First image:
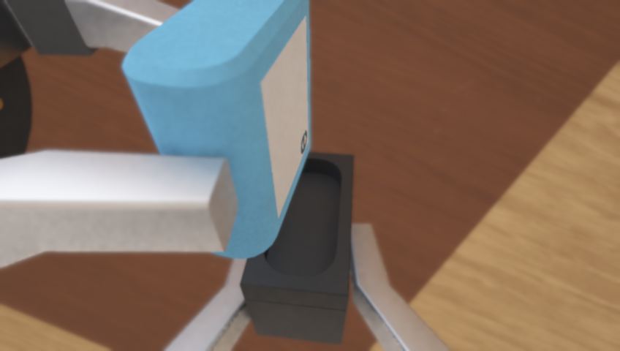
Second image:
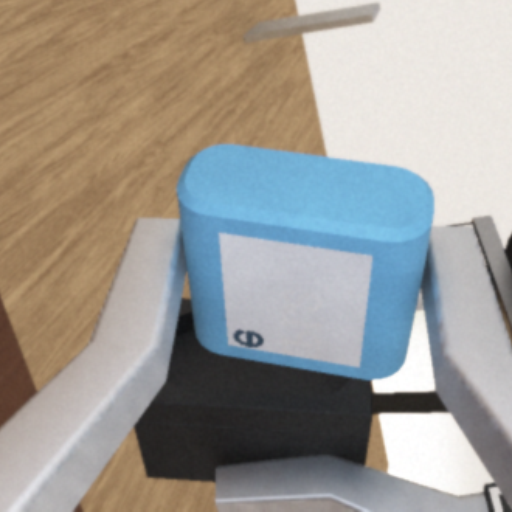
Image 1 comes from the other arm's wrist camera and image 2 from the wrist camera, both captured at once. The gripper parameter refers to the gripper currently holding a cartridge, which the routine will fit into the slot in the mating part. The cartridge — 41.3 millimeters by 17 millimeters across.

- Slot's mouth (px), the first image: (306, 208)
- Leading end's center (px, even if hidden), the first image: (261, 184)
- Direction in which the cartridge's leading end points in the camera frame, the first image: [0.02, 0.70, 0.71]
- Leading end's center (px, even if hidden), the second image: (301, 333)
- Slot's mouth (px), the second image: (255, 351)
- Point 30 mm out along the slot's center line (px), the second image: (252, 262)
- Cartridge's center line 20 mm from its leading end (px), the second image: (302, 265)
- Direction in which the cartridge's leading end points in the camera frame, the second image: [-0.01, 0.77, 0.63]
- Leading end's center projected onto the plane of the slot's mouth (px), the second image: (299, 390)
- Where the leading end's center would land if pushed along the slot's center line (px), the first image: (269, 234)
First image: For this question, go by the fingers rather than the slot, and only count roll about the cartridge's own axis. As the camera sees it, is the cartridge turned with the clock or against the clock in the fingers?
with
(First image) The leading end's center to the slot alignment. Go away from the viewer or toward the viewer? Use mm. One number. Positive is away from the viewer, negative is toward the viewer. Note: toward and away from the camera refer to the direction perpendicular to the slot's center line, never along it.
8
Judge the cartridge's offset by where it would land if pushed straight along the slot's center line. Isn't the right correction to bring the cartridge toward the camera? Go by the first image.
No
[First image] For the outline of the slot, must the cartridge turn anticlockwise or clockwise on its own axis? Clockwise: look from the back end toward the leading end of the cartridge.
Anticlockwise
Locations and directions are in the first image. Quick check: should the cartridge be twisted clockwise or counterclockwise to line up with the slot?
counterclockwise
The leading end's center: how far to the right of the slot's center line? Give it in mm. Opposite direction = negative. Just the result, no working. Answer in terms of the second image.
9
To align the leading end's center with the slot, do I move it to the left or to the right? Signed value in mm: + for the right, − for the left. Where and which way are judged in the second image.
-9
